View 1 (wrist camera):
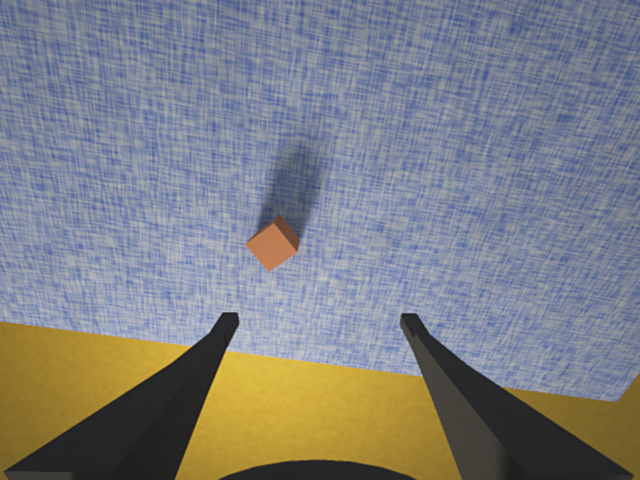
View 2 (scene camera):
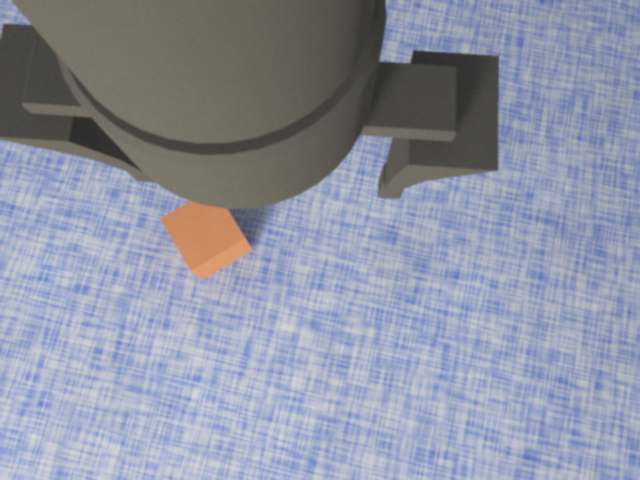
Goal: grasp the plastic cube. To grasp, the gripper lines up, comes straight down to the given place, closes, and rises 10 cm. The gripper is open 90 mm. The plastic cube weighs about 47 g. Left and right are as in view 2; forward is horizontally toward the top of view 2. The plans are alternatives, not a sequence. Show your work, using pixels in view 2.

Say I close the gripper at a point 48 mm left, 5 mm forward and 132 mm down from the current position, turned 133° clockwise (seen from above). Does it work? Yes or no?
Open fingertips: (156, 284) and (263, 190)
Their height above the table: 14 mm
Way in: clear.
The fingers overlap it by 23 mm from their tips.
Width at the pads: 38 mm
Once gripped, the pads press on it about 10° from head-on.
Weight: about 47 g
Center of mass: (208, 235), 1 mm horizontally from the middle of where it's gripped
The pads can hold that.
Answer: Yes

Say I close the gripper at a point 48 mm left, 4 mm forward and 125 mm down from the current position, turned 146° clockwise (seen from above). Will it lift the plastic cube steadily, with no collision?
Open fingertips: (144, 270) and (270, 200)
Their height above the table: 21 mm
Way in: clear.
The fingers overlap it by 16 mm from their tips.
Width at the pads: 37 mm
Once gripped, the pads press on it head-on.
Weight: about 47 g
Center of mass: (208, 235), 1 mm horizontally from the middle of where it's gripped
The pads can hold that.
Answer: Yes.

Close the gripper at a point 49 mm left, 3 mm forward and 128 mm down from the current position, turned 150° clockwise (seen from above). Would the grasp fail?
Open fingertips: (143, 269) and (273, 207)
Their height above the table: 18 mm
Way in: clear.
The fingers overlap it by 19 mm from their tips.
Width at the pads: 37 mm
Once gripped, the pads press on it about 5° from head-on.
Weight: about 47 g
Center of mass: (208, 235), 2 mm horizontally from the middle of where it's gripped
The pads can hold that.
Answer: No.
